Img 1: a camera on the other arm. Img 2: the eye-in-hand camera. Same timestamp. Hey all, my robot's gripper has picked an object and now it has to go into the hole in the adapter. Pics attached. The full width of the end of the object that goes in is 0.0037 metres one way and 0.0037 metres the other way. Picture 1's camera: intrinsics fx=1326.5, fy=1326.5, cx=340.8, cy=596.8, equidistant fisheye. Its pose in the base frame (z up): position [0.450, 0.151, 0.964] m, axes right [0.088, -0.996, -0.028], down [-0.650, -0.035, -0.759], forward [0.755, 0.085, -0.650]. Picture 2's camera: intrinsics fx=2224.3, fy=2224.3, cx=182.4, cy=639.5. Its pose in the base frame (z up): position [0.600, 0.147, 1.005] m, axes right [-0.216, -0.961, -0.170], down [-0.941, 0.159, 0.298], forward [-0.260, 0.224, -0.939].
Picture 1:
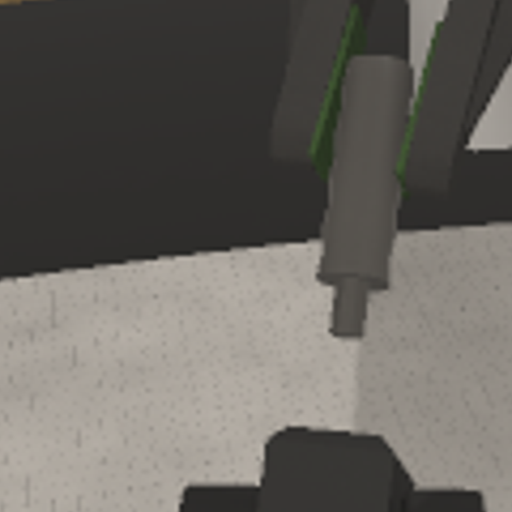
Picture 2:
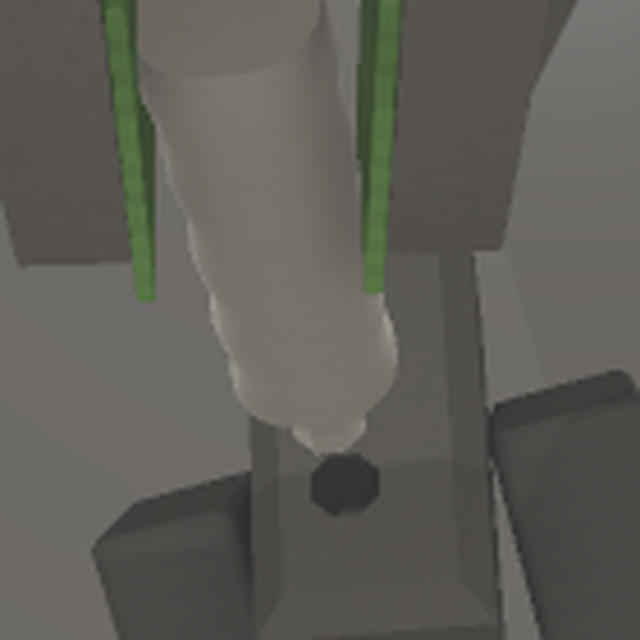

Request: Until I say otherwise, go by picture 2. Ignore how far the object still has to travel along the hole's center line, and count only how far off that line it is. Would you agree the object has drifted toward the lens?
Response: Yes
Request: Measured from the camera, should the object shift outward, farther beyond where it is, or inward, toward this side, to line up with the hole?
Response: Outward
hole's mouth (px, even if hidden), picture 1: (332,438)
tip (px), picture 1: (346,336)
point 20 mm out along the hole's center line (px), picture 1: (354,267)
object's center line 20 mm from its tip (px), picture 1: (367,168)
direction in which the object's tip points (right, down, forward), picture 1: [-0.12, 0.99, -0.01]
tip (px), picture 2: (329,423)
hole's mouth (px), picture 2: (344,484)
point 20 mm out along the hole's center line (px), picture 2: (296,292)
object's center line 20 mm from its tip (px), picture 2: (273,198)
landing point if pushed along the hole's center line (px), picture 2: (354,522)
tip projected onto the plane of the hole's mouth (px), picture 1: (333,435)
